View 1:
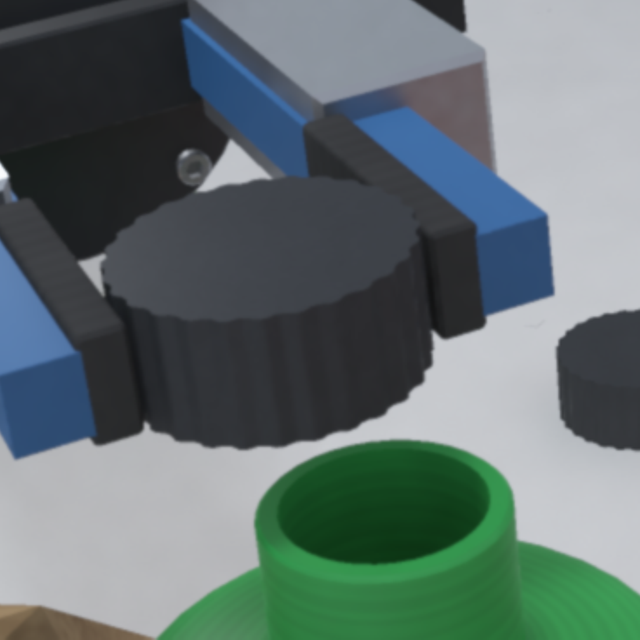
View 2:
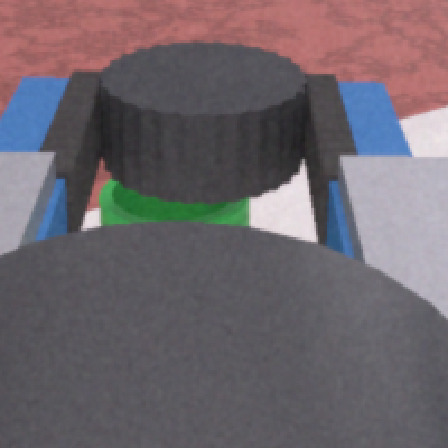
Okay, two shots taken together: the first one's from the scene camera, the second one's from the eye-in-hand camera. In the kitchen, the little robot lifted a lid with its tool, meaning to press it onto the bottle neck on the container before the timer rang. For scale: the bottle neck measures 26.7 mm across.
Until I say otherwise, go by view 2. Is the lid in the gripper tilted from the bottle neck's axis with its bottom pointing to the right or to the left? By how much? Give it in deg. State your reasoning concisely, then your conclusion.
Bottom at (203, 156)
10 mm back along its center line: (204, 99)
If it were straight, that would be at (202, 99)
The difference has a component of 1.5 px to the right
At about 6.32 px/mm, that's 1.5 / 6.32 = 0.2 mm
Its rear end leans asin(0.2 / 10) = 1° that way, so its bottom points to the left
Answer: left, 1°

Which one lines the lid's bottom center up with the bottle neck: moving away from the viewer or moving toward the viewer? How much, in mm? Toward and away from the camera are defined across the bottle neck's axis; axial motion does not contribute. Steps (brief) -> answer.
View 2: bottom at (203, 156), bottle neck at (174, 190)
View 1: bottom at (277, 366), bottle neck at (383, 504)
Let g be the gap along the axis, d the offset away from view 2's camera, and s the offset to the right in view 2
s ≈ 5.1 mm
In view 2 it looks 5.3 mm out along the axis: 0.89 g + 0.46 d - 0.01 s = 5.3
In view 1 it looks 15.1 mm out along the axis: 0.85 g - 0.49 d - 0.21 s = 15.1
Solving: g = 12.2 mm, d = -11.9 mm
Answer: away, 11.9 mm

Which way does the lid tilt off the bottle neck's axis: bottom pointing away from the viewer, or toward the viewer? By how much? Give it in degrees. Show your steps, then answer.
If it were straight, the lid would be seen about 64° from end-on
It's seen about 64° from end-on
Its rear end leans 64 - 64 = 0°
Answer: 0°

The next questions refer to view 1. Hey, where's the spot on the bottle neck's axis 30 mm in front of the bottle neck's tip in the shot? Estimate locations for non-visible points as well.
(355, 238)

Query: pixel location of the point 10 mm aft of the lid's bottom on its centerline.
(265, 280)

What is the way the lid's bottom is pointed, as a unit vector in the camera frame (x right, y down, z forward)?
[0.12, 0.90, 0.42]

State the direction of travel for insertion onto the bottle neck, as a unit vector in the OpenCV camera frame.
[0.10, 0.90, 0.42]

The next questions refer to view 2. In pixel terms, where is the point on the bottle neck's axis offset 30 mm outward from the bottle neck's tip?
(169, 29)

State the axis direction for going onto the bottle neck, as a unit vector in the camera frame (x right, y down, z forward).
[-0.01, 0.94, 0.35]

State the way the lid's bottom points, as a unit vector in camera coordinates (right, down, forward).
[-0.03, 0.94, 0.35]

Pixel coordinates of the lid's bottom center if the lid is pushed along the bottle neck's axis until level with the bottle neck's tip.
(204, 222)

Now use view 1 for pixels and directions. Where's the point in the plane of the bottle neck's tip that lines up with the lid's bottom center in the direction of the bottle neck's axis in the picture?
(290, 467)
